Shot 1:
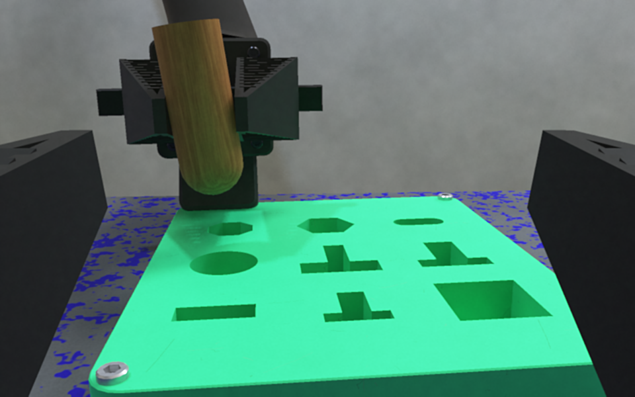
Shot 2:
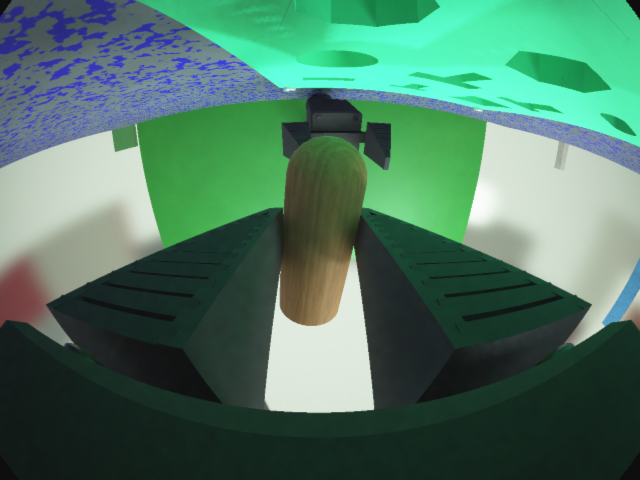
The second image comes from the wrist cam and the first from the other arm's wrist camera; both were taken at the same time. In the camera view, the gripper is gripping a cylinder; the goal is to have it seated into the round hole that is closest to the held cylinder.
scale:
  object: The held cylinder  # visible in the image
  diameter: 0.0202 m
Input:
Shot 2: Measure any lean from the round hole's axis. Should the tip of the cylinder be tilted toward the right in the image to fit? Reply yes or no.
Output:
no
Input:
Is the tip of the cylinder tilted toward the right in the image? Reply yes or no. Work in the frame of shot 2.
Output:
yes
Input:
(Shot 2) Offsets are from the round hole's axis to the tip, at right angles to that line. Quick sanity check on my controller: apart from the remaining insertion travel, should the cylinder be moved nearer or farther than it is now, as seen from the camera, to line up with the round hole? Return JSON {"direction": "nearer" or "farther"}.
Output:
{"direction": "farther"}
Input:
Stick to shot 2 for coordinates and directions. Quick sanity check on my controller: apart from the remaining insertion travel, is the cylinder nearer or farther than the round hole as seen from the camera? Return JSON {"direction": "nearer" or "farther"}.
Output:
{"direction": "nearer"}
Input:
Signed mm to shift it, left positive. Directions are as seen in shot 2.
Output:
-1 mm
